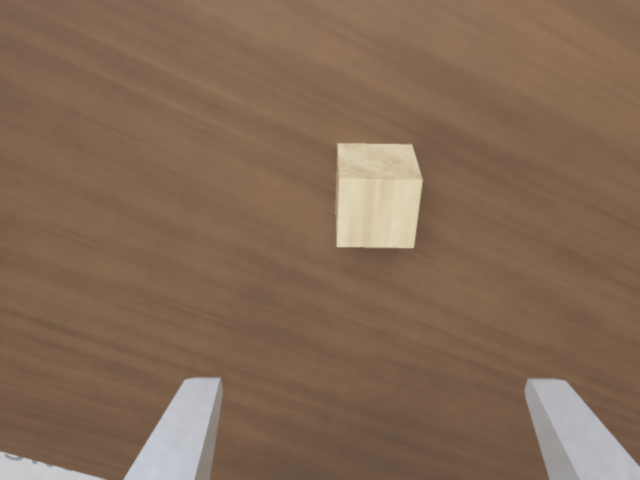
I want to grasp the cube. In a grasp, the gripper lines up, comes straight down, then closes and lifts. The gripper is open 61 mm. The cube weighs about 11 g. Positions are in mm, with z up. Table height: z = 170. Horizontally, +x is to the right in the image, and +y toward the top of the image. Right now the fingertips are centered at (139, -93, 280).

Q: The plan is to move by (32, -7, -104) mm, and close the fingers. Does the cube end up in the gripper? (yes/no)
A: no
